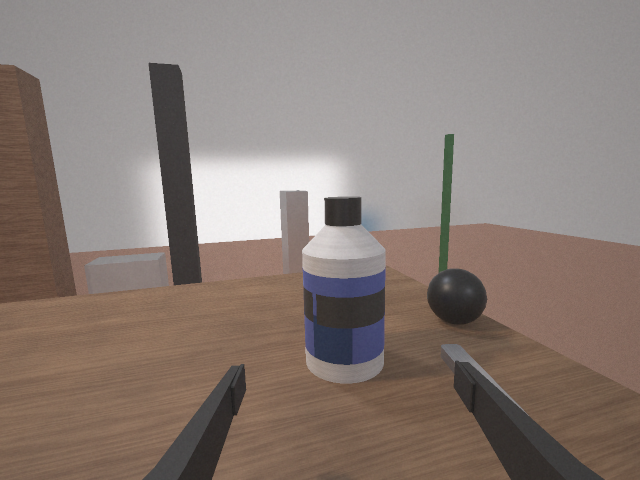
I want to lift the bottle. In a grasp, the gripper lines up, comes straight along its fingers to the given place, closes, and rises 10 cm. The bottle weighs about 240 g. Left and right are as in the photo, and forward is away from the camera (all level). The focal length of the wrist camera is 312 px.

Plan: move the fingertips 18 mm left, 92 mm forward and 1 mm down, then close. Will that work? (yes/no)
no
